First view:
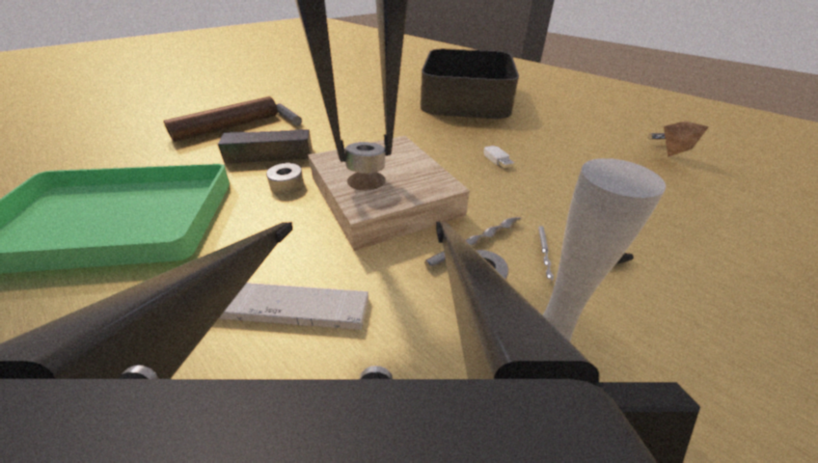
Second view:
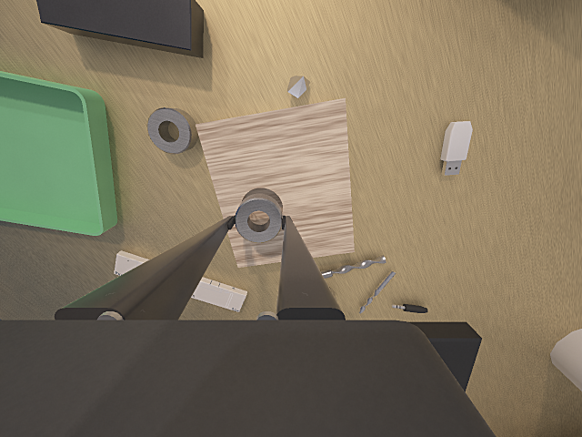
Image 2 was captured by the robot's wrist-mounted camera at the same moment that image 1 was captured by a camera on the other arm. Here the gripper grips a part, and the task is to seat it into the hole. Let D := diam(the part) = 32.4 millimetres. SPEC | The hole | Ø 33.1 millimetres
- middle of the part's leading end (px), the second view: (259, 215)
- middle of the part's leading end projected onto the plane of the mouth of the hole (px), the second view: (261, 208)
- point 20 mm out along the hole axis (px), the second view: (258, 218)
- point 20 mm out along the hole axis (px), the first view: (365, 159)
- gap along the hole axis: 14.2 mm
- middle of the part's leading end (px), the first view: (365, 165)

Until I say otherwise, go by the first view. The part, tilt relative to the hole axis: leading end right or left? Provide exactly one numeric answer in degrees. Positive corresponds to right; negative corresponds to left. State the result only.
-4

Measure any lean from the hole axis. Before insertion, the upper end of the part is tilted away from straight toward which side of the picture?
Right
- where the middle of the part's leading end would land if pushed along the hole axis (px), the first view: (366, 180)
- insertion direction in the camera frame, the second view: [0.00, -0.40, 0.92]
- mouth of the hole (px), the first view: (366, 180)
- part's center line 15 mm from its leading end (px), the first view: (365, 147)
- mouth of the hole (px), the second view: (262, 208)
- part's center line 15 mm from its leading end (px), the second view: (258, 221)

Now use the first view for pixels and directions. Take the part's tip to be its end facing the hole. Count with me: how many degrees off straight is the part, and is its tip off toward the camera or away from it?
6 degrees, toward the camera.

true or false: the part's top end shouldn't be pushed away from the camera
true

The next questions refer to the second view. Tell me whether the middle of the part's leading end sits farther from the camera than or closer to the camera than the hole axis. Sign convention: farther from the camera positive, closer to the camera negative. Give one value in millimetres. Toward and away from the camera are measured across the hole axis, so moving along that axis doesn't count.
0.1
